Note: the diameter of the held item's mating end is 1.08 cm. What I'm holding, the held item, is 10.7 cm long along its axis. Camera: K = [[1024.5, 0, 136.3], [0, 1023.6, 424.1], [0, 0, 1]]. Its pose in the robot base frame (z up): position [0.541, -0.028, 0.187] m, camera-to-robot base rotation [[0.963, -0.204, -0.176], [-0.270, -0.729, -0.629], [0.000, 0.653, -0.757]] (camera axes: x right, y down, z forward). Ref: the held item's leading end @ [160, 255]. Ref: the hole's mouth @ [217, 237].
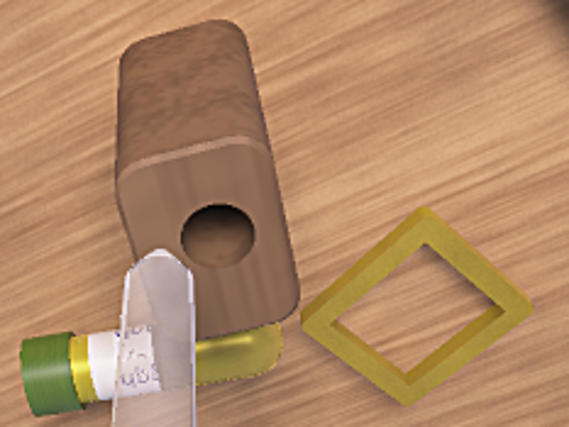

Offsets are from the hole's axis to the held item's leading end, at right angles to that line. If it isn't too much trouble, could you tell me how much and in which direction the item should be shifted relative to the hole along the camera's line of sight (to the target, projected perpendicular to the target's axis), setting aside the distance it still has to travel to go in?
1.8 mm away from the camera

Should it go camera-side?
No.

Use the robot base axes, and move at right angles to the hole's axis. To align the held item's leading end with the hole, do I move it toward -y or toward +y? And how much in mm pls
-y, 3.5 mm

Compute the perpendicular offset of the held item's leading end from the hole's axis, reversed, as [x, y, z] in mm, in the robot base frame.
[9.1, -3.5, 0.0]

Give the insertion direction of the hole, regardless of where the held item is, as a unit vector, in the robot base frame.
[0.00, 0.00, -1.00]

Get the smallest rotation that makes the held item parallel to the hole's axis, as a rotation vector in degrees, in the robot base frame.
[3, 1, 0]

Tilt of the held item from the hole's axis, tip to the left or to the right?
Right

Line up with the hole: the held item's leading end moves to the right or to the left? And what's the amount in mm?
Right, 9.6 mm
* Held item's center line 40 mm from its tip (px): [154, 406]

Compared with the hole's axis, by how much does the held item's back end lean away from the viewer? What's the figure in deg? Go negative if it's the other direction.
-3

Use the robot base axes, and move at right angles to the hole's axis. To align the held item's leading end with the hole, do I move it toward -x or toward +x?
+x
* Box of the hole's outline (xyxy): [180, 203, 255, 268]
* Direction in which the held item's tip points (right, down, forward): [0.04, -0.62, 0.78]
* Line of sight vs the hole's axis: 31 degrees
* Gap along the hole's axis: 7.3 mm
